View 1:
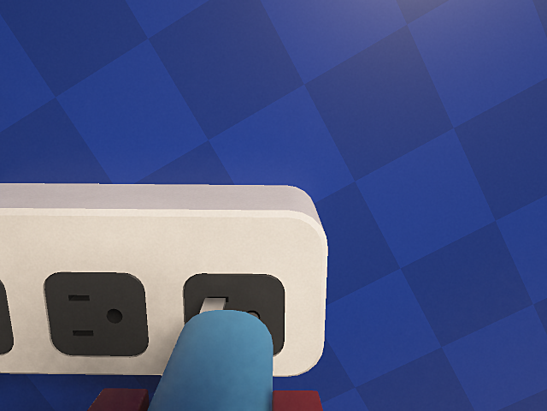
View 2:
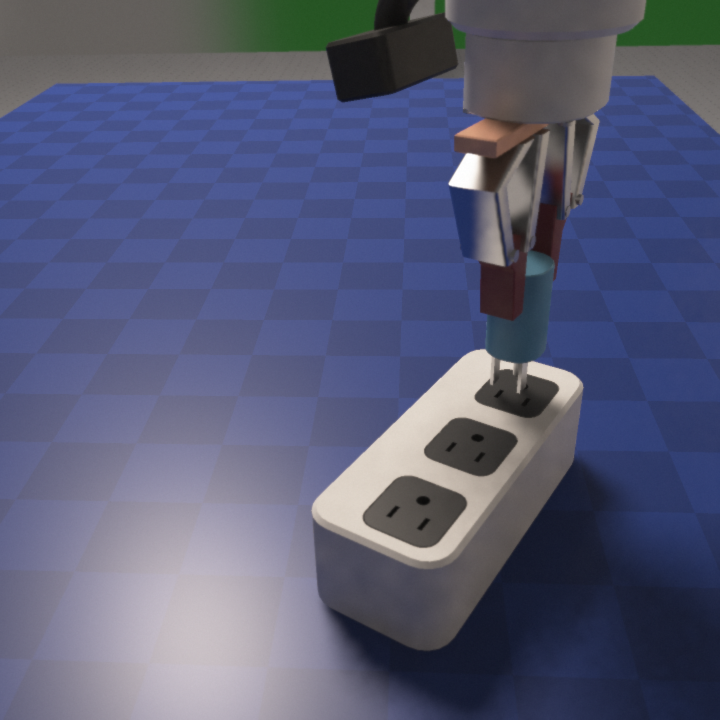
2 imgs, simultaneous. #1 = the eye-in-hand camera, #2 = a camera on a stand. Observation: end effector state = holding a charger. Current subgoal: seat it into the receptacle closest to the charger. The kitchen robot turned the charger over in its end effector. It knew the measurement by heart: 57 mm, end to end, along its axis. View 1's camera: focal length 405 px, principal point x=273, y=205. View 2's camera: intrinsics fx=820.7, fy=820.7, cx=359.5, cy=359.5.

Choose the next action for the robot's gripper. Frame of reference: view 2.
Shift the charger 2.4 mm right and 1.0 mm closer to the camera. Then guide it straight in.
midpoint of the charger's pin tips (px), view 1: x=232, y=318
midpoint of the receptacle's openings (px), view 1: x=234, y=317
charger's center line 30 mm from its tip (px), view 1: x=219, y=381
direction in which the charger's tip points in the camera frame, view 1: [0.01, -0.24, 0.97]
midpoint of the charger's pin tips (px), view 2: x=512, y=380
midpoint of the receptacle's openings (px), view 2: x=517, y=392
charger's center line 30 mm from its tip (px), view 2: x=517, y=321
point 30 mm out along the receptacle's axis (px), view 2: x=522, y=333
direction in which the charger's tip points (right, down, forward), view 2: [0.03, 0.86, 0.52]
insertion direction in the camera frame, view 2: [0.03, 0.86, 0.52]
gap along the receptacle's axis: 5.2 mm
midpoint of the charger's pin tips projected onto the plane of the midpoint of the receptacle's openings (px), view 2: x=511, y=390
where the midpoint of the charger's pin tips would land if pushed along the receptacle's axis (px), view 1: x=234, y=310
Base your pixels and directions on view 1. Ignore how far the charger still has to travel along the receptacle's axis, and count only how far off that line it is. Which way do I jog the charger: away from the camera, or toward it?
away
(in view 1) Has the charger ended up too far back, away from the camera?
No
